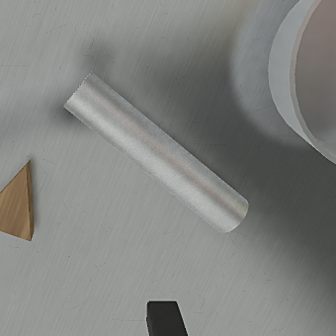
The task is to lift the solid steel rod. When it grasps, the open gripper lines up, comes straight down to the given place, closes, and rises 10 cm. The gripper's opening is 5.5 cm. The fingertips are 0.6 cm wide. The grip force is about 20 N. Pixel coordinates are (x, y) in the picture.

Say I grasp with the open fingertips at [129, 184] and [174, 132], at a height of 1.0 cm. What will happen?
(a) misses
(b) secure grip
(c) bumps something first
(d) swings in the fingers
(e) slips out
b
